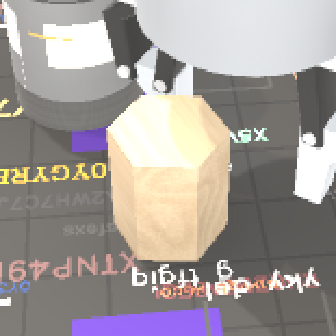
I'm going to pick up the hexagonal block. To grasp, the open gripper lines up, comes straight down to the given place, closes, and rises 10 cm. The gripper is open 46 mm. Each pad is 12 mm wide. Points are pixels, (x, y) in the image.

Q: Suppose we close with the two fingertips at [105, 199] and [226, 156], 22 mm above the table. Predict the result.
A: It's held firmly, and lifts cleanly.
